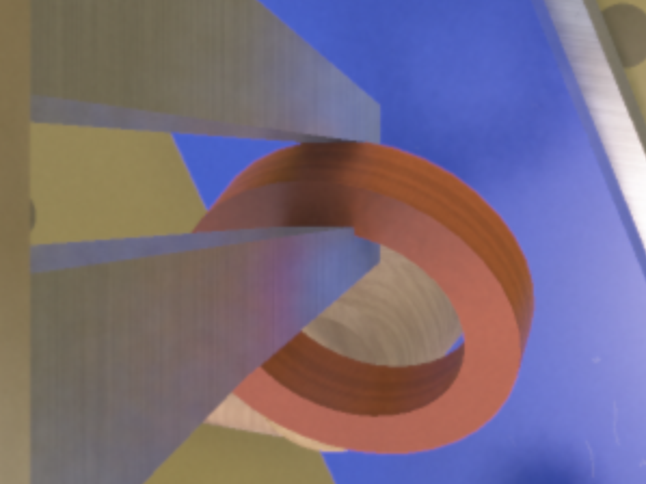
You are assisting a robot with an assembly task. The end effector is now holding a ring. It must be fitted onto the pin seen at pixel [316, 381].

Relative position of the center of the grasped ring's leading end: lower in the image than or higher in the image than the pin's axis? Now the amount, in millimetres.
19.9 mm higher
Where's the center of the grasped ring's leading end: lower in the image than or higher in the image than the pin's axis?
Higher
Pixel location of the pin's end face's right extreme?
(382, 385)
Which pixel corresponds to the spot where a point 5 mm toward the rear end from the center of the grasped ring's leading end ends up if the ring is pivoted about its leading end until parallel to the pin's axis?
(357, 293)
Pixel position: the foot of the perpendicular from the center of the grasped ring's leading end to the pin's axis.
(275, 418)
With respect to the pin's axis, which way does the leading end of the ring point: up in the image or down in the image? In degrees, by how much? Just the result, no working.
21° up
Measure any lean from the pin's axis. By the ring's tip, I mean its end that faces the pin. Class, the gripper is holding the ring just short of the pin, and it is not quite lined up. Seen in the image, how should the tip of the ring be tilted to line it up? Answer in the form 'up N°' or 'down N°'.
down 21°
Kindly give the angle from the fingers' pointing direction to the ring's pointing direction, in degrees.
32
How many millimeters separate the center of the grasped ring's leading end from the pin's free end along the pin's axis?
13.1 mm
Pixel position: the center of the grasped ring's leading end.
(372, 281)
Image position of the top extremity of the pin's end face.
(312, 315)
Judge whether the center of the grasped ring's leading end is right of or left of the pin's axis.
Right
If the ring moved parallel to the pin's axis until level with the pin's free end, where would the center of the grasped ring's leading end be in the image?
(405, 254)
